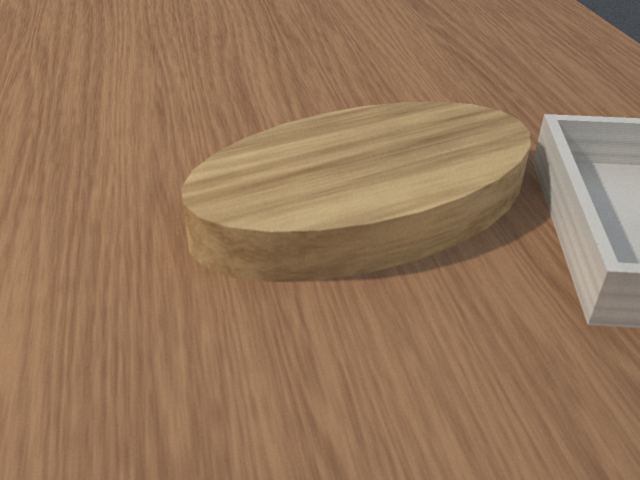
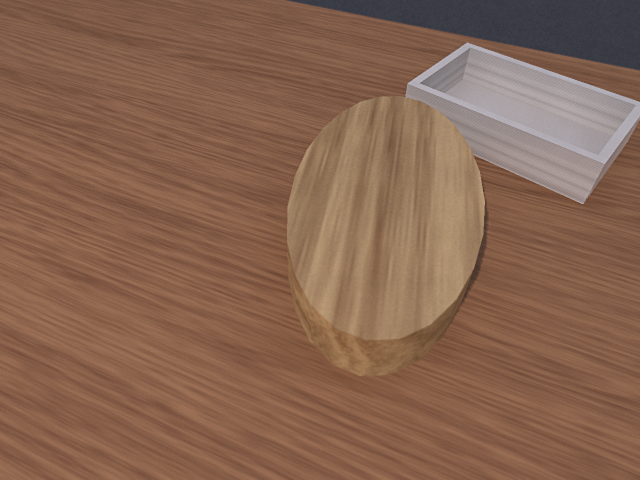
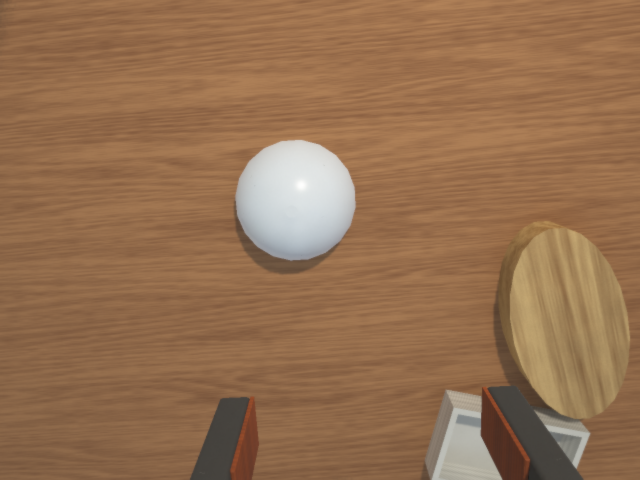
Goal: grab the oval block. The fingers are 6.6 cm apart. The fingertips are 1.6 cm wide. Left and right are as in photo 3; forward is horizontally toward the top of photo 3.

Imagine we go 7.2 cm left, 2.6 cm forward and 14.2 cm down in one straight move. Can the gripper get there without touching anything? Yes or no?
No
